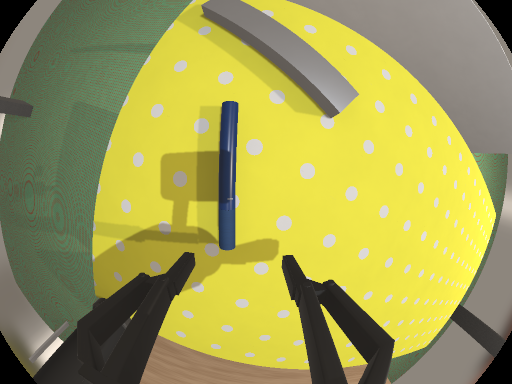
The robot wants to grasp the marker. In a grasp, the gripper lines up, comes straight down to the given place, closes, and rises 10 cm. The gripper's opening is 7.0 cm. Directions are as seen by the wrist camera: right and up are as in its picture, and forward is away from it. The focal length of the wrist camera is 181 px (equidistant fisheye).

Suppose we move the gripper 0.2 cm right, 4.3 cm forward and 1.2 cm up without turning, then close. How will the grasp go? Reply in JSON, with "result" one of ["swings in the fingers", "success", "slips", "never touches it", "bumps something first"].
{"result": "success"}
